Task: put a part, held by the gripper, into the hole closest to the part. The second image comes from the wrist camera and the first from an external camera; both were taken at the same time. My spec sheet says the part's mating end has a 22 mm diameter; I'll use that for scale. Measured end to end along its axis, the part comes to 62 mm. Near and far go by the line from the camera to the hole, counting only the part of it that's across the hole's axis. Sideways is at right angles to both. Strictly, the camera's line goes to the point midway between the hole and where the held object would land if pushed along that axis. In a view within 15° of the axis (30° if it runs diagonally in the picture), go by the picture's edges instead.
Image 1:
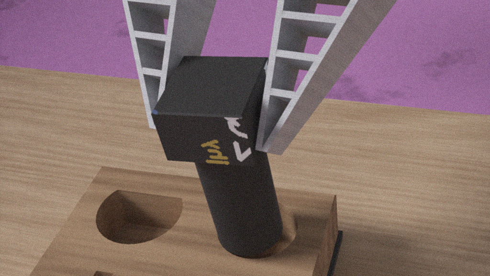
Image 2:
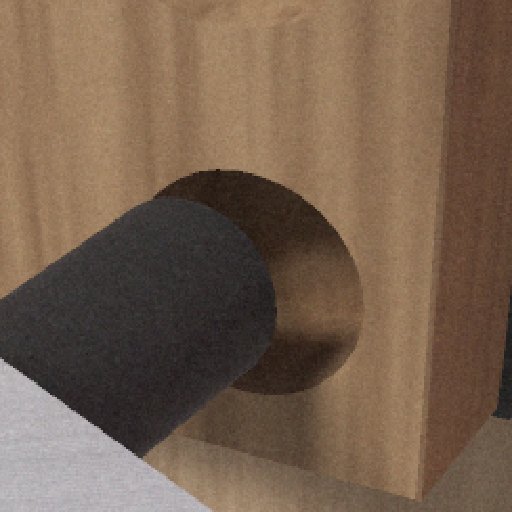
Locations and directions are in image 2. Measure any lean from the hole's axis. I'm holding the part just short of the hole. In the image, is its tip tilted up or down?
Down

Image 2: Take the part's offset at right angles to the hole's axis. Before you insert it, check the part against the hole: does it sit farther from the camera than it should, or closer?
Farther
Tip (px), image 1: (250, 229)
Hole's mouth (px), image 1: (257, 227)
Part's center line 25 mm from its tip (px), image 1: (236, 177)
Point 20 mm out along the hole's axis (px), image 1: (250, 185)
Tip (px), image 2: (187, 291)
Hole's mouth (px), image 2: (241, 287)
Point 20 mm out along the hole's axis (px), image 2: (143, 382)
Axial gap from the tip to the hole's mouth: 3.7 mm
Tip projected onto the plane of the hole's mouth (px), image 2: (204, 274)
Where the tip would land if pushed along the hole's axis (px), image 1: (251, 237)

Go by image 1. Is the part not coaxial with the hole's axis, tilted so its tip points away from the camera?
Yes

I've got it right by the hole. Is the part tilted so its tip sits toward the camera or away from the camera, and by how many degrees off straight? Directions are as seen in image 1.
Tip away from the camera, 2°
